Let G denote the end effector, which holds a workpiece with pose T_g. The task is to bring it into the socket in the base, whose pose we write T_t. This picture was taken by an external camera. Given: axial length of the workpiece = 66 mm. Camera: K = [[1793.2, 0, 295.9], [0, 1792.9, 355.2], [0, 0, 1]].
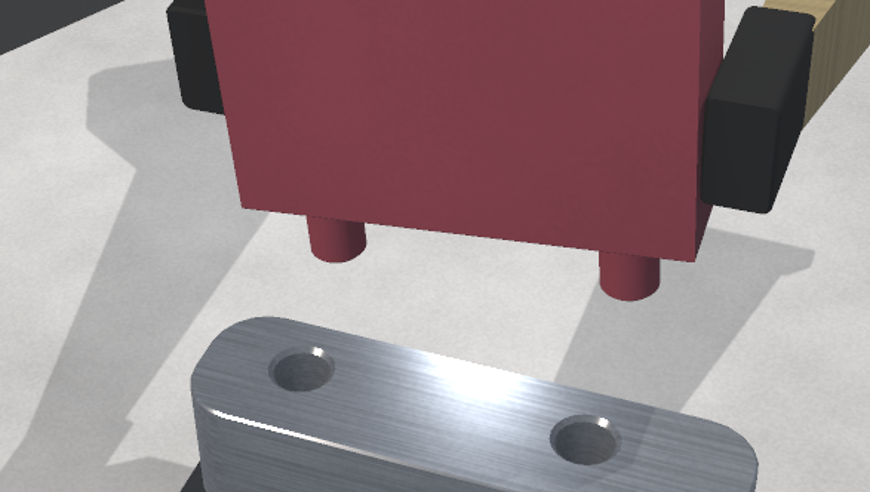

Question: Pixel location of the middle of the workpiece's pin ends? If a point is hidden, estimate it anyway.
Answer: [480, 266]
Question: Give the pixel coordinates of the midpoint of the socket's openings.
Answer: [439, 403]
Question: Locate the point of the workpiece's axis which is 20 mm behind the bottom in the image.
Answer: [472, 159]
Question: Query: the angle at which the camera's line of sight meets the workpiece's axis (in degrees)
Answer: 52
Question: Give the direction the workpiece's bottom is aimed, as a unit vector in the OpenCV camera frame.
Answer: [0.13, 0.76, 0.64]
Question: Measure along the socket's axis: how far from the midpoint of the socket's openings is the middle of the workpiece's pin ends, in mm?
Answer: 15.5 mm
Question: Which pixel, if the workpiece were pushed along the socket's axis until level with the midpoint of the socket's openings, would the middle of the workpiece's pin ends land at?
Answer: [479, 340]
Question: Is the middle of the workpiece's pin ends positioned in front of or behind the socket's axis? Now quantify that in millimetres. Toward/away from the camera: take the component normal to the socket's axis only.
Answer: 14.4 mm behind
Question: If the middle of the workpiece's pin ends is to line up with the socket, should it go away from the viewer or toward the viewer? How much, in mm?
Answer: 14.4 mm toward
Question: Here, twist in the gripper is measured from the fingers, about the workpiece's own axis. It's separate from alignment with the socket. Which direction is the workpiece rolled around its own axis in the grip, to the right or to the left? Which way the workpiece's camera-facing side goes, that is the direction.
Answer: Right
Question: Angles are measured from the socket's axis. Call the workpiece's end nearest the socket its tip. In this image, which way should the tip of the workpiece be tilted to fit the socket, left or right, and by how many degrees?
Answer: Left, 4 degrees
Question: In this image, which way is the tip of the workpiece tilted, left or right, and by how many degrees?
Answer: Right, 4 degrees
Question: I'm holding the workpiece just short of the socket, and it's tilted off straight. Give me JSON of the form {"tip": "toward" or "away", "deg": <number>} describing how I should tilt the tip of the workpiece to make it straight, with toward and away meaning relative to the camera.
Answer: {"tip": "away", "deg": 2}
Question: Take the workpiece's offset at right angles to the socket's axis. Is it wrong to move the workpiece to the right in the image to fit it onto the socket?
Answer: Yes
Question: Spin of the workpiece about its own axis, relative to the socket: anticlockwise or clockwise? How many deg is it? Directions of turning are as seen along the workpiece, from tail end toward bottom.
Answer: 3° anticlockwise
